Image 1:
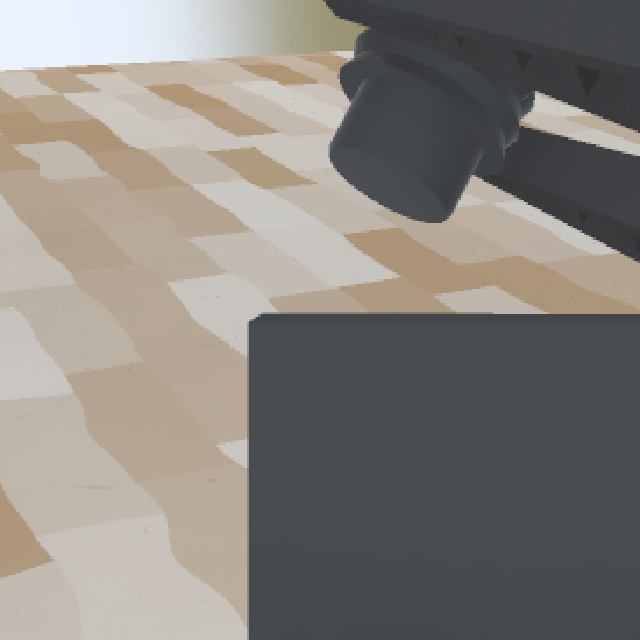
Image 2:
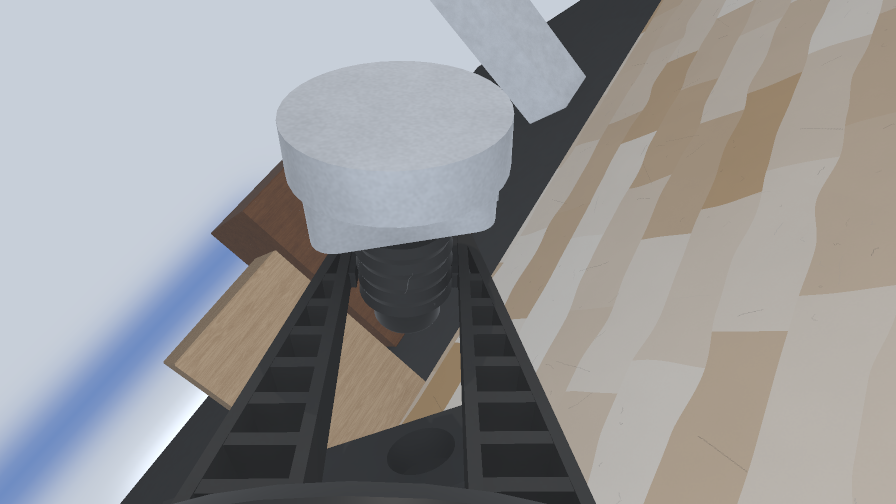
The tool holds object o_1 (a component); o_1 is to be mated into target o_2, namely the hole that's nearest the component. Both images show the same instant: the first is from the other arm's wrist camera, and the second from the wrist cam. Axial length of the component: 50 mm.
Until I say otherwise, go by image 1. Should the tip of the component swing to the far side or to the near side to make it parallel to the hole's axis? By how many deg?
Far side, 5°
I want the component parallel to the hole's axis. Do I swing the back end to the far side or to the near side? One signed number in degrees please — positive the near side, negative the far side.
5
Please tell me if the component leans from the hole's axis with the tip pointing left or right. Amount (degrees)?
Left, 26°
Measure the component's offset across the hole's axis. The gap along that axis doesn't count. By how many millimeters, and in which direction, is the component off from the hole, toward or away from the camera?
7.3 mm away from the camera
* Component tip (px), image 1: (388, 186)
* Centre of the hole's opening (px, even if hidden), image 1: (512, 423)
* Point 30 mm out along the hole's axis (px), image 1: (513, 140)
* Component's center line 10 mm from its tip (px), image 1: (428, 109)
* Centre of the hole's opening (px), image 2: (420, 450)
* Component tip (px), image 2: (407, 309)
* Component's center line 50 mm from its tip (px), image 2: (396, 108)
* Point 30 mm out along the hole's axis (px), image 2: (385, 328)
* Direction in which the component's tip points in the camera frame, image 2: [-0.01, 0.76, 0.65]
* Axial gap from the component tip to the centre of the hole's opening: 0.0268 m
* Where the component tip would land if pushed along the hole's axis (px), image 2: (434, 408)
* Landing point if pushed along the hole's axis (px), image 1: (388, 428)
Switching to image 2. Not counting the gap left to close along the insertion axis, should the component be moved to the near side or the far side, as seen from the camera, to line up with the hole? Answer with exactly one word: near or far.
near
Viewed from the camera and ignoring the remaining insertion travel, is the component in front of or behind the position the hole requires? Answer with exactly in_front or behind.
behind
